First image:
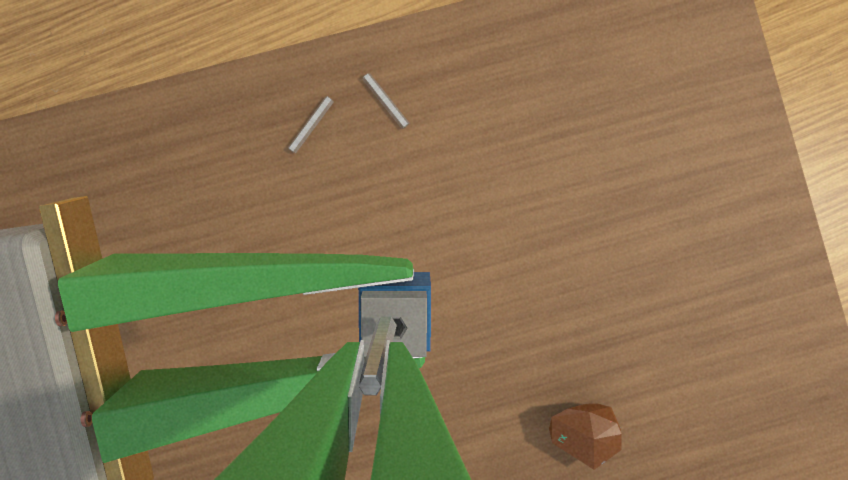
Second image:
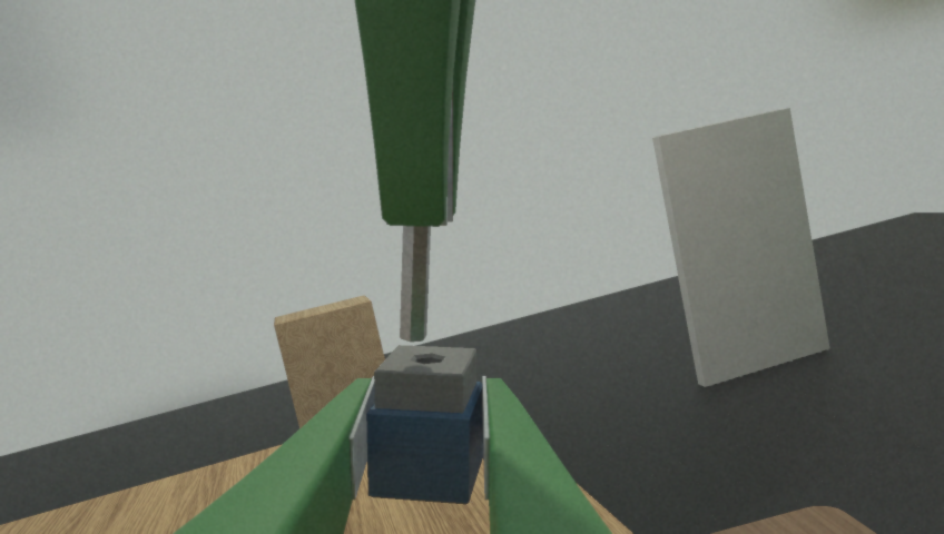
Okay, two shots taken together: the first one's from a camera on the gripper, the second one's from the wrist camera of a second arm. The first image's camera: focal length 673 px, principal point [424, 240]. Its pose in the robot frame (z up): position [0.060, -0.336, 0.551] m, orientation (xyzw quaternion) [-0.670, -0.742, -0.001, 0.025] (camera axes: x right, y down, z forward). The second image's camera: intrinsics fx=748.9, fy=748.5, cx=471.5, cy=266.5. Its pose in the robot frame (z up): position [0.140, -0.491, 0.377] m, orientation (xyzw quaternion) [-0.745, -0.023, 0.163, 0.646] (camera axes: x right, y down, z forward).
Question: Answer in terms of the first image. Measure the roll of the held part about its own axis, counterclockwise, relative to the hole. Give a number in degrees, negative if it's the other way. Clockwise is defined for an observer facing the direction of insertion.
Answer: 0

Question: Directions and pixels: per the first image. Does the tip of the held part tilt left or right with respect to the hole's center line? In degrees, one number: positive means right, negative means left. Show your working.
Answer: Tip at [386, 324]
30 mm back along its center line: [375, 366]
If it were straight, that would be at [381, 360]
The difference has a component of 6.0 px left
At about 3.86 px/mm, that's 6.0 / 3.86 = 1.6 mm
Its rear end leans asin(1.6 / 30) = 3° that way, so its tip points right
=> 3

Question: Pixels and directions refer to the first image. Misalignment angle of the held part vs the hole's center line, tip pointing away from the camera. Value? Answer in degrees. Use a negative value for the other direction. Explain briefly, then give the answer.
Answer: If it were straight, the held part would be seen about 18° from end-on
It's seen about 22° from end-on
Its rear end leans 22 - 18 = 4° farther from the camera, so its tip points closer to the camera
=> -4

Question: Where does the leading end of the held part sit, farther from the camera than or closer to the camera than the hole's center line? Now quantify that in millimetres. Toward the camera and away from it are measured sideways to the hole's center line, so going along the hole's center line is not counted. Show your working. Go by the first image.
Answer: The first image: tip at [386, 324], hole at [393, 328]
The second image: tip at [413, 338], hole at [428, 358]
Let g be the gap along the axis, d the offset away from the first image's camera, and s the offset to the right in the first image
s ≈ -2.4 mm
In the first image it looks -0.9 mm out along the axis: 0.32 g + 0.95 d + 0.02 s = -0.9
In the second image it looks 4.5 mm out along the axis: 0.96 g - 0.09 d + 0.27 s = 4.5
Solving: g = 5.1 mm, d = -2.6 mm
=> 2.6 mm closer
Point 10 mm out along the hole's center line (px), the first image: [392, 338]
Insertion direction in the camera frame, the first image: [-0.01, -0.19, 0.98]
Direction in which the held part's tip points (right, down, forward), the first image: [0.04, -0.24, 0.97]
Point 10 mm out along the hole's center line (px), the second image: [427, 315]
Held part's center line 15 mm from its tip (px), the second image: [415, 272]
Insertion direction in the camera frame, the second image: [0.00, 0.99, 0.17]
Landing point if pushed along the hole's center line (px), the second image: [413, 360]
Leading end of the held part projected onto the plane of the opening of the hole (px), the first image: [387, 319]

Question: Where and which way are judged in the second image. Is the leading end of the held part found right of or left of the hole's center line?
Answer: Left

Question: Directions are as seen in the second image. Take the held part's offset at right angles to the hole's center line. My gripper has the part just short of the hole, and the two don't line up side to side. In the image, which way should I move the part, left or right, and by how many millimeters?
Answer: Right, 3.3 mm

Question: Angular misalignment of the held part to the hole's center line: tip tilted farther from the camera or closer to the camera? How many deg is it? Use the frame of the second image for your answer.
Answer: 4° farther

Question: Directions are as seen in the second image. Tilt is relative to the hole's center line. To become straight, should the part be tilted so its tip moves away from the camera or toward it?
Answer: It should be tilted so its tip moves toward the camera.
